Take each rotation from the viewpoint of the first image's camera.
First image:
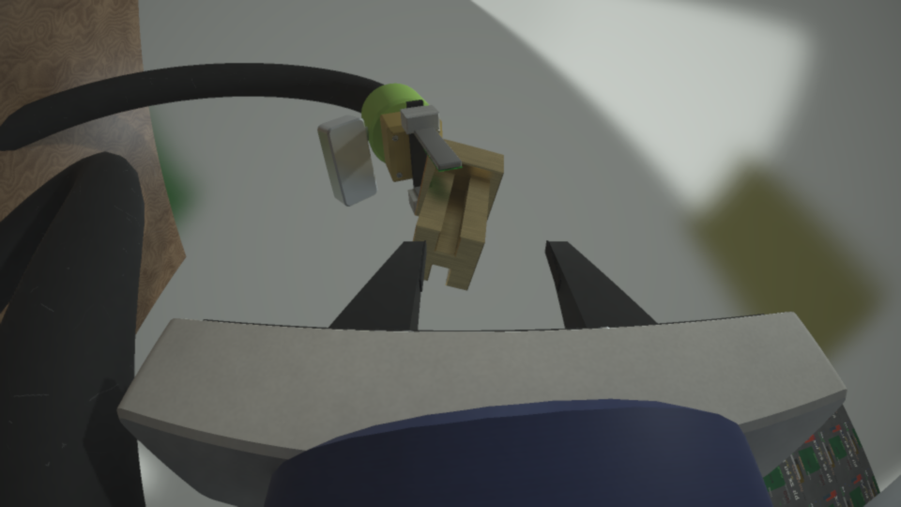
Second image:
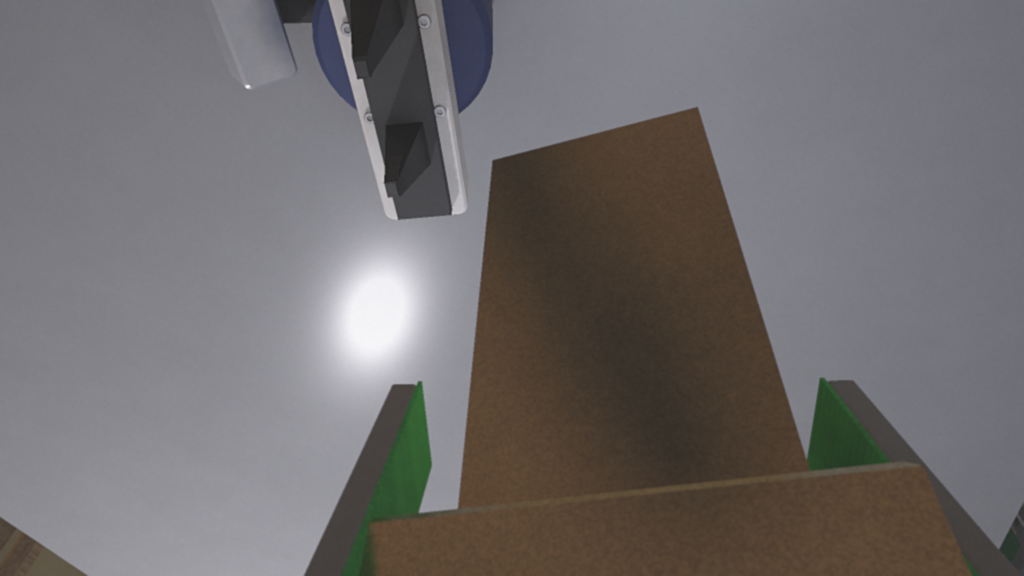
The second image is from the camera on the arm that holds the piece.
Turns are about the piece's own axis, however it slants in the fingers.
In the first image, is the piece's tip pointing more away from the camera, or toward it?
Toward

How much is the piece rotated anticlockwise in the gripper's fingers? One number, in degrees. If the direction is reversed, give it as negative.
-15

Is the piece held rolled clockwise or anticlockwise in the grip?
Clockwise
